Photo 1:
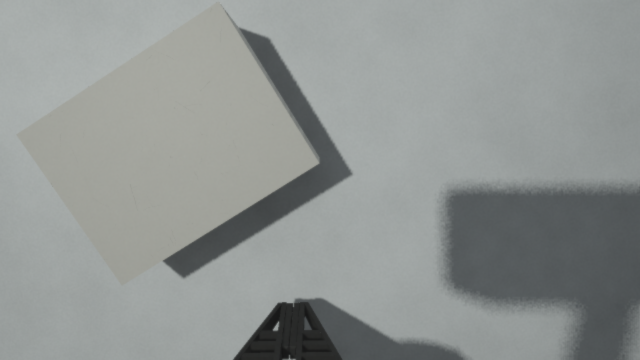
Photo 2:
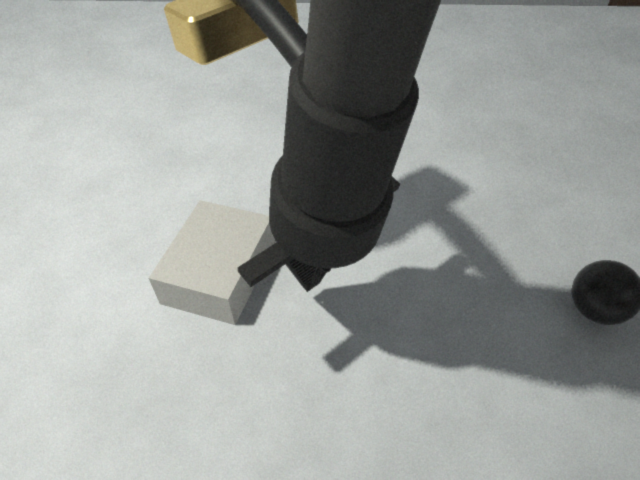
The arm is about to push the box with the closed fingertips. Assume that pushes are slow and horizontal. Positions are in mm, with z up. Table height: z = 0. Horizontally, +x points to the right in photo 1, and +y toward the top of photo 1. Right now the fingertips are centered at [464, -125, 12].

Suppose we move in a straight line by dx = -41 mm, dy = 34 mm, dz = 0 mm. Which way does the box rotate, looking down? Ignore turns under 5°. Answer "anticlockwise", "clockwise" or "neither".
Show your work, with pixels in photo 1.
The push goes from [293, 308] to [173, 212].
In photo 1, it goes mostly left.
The center of mass is at [184, 147].
The push's line passes below the center of mass.
Pushing left, below the center of mass, turns it clockwise.
Answer: clockwise

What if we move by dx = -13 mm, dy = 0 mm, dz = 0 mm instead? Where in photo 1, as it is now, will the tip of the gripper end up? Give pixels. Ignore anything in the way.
[256, 308]

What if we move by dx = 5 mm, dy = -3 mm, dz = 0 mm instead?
[308, 317]
